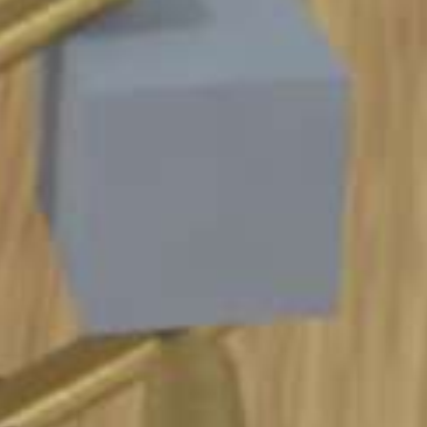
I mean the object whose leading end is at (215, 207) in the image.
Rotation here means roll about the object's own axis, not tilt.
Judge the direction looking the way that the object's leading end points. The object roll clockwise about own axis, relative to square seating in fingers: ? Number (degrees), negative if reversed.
-29
